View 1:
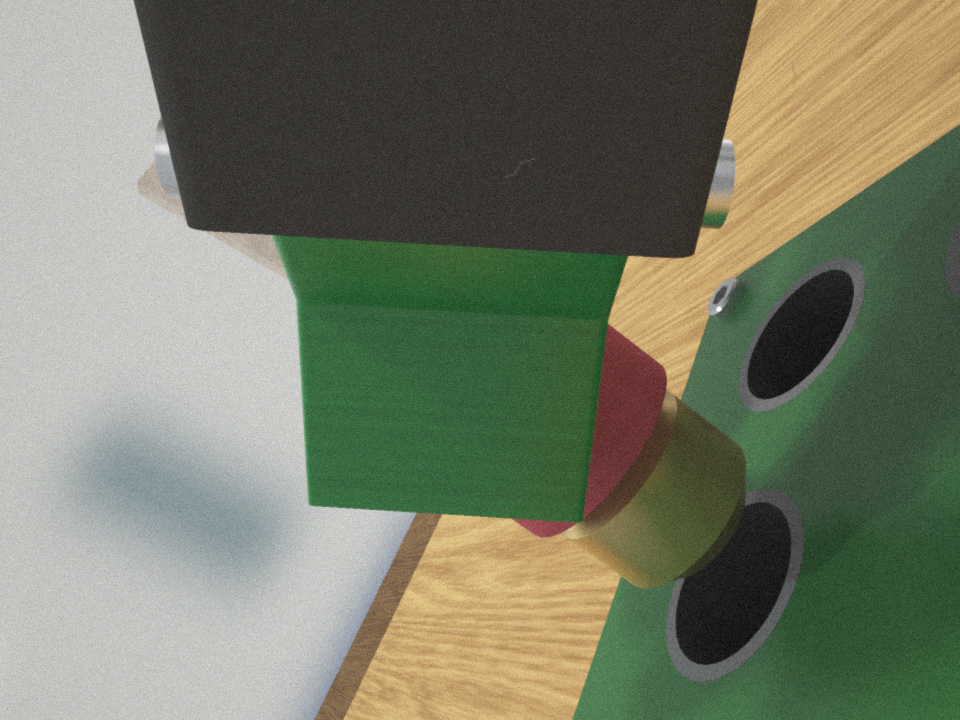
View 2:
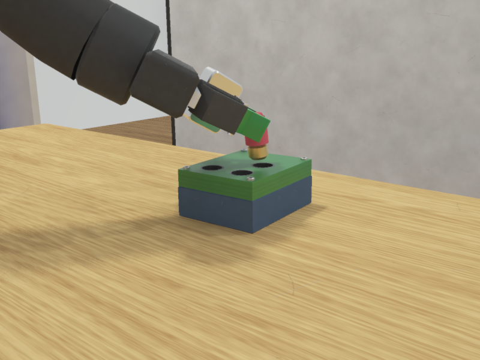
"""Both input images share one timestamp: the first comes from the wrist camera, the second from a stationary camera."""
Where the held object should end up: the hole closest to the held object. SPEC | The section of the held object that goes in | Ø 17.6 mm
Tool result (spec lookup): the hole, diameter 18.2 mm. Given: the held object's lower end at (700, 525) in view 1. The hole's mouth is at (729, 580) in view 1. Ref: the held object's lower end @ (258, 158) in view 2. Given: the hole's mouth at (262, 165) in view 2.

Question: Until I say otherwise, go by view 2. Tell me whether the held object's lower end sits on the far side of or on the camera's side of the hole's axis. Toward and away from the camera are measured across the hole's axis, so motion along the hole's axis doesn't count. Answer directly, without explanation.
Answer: Camera's side

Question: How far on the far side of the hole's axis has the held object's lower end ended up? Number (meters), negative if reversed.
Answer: -0.0007

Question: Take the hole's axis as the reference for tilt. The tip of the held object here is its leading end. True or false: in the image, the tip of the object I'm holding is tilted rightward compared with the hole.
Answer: True

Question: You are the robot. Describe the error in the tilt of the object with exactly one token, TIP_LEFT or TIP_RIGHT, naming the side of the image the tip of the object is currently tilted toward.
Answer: TIP_RIGHT

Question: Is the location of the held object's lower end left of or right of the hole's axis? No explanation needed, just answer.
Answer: Left

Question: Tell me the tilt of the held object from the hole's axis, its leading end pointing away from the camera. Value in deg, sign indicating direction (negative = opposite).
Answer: +1.6
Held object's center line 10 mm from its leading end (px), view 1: (625, 469)
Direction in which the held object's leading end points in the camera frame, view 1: [0.79, 0.58, 0.18]
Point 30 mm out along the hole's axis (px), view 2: (262, 132)
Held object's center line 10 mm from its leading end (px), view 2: (257, 147)
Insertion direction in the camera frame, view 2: [0.01, 0.97, 0.26]
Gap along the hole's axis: 0.0065 m
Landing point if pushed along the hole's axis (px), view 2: (258, 165)
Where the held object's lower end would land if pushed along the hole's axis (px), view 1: (751, 554)
